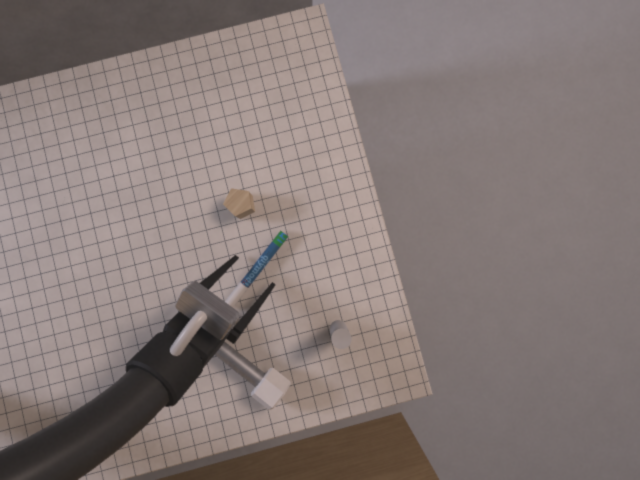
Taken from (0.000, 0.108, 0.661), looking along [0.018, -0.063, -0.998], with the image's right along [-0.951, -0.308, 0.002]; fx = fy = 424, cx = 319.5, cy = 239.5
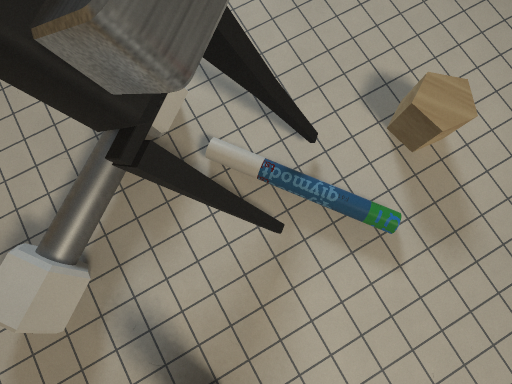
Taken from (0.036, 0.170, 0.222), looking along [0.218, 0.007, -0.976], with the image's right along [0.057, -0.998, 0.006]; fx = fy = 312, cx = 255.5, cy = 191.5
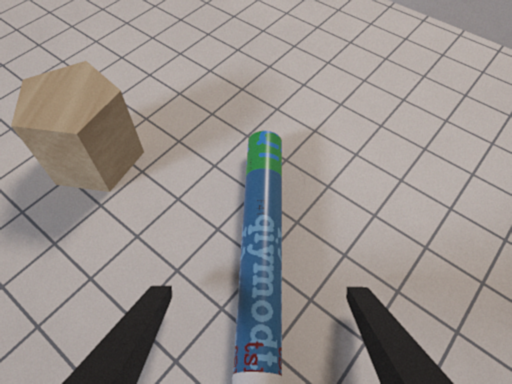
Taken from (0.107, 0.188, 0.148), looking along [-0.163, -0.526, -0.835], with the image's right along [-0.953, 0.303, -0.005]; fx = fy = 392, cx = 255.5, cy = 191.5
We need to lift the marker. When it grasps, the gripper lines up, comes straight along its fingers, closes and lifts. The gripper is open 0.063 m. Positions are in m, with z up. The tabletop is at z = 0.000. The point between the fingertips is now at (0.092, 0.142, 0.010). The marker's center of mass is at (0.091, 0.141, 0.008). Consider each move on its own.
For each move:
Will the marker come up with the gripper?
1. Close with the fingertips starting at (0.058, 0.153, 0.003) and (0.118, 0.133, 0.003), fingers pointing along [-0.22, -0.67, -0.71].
Yes
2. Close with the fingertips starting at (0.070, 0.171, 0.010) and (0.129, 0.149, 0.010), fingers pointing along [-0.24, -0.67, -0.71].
Yes
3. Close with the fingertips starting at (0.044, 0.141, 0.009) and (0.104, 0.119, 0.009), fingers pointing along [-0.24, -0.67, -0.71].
Yes
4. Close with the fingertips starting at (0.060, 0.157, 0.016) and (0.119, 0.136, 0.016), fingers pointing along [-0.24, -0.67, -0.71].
No
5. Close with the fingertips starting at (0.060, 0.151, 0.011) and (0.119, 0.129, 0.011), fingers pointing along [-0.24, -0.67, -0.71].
Yes
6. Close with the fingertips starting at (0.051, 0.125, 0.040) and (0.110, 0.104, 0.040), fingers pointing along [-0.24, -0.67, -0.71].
No
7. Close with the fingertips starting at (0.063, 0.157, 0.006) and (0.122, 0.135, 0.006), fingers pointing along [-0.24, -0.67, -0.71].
Yes
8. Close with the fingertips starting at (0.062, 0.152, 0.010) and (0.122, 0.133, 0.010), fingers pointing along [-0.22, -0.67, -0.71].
Yes
